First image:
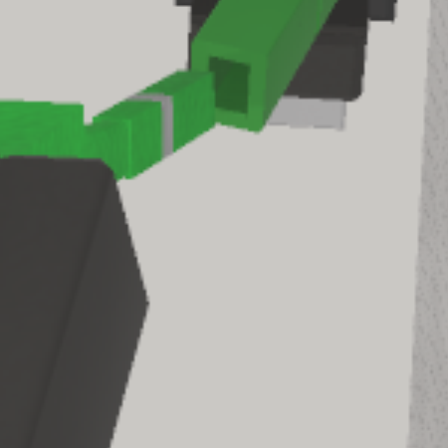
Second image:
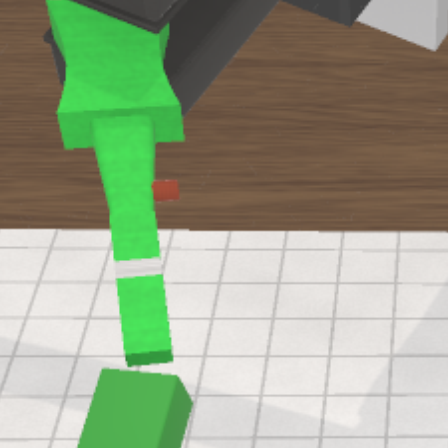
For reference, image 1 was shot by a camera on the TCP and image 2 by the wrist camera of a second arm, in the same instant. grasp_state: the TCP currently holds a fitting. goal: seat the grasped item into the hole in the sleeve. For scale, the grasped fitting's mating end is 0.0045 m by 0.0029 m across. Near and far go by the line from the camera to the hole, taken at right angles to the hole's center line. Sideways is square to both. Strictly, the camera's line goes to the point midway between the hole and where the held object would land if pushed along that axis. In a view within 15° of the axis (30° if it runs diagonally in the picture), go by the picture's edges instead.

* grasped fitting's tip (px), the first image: (197, 97)
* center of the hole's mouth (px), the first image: (227, 86)
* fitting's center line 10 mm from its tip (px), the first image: (147, 127)
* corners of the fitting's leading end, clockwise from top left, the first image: (179, 69), (214, 71), (215, 125), (181, 124)
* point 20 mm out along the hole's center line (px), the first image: (136, 233)
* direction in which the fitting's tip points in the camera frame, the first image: [0.14, -0.17, 0.98]
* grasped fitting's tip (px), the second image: (149, 358)
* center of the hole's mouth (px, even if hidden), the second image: (148, 386)
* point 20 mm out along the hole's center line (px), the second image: (196, 221)
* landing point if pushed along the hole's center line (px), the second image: (143, 378)
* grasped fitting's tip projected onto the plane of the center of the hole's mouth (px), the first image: (207, 82)
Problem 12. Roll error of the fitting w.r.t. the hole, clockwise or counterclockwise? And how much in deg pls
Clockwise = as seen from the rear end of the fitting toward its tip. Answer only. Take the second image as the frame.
11 degrees counterclockwise
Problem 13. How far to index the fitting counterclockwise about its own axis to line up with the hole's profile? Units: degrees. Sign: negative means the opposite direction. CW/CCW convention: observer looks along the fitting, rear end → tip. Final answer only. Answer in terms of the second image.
-11
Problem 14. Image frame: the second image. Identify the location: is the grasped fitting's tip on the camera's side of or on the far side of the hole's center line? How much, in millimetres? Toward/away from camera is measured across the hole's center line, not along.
1 mm to the camera's side
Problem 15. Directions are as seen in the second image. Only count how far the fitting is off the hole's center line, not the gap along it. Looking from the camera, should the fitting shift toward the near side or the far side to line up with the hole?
Far side
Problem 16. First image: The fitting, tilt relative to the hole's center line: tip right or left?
right
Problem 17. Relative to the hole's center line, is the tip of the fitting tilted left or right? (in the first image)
right
